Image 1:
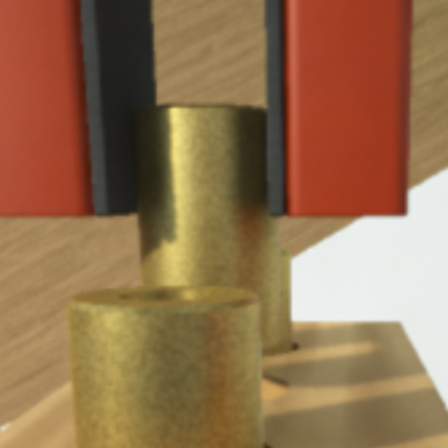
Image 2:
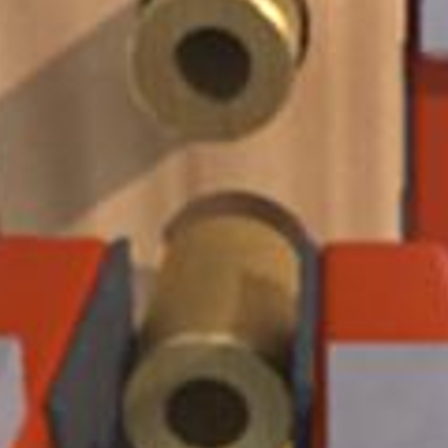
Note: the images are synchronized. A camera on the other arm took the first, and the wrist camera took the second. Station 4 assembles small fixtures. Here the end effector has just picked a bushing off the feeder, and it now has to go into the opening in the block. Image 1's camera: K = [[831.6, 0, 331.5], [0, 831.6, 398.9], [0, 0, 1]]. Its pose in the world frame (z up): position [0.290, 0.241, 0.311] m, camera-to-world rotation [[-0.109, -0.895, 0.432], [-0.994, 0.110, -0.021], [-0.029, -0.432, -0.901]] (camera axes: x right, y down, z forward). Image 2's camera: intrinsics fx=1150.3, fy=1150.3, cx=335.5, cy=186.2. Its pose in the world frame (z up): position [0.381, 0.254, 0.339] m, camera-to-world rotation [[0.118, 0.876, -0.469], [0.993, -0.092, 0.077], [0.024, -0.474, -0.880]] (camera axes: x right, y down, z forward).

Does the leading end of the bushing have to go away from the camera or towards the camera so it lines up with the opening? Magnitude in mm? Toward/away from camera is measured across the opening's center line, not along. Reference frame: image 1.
0.4 mm away

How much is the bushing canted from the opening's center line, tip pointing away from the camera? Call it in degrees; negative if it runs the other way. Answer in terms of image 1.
0
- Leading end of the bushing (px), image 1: [213, 341]
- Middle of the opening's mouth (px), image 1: [215, 387]
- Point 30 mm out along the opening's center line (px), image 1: [205, 92]
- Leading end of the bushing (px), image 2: [230, 282]
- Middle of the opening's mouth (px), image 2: [235, 263]
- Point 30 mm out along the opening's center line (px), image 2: [206, 432]
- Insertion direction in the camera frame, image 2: [0.00, -0.38, 0.93]
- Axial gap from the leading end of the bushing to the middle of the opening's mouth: 5.2 mm
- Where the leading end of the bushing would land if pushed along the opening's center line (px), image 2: [234, 259]
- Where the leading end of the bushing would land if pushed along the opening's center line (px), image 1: [215, 388]
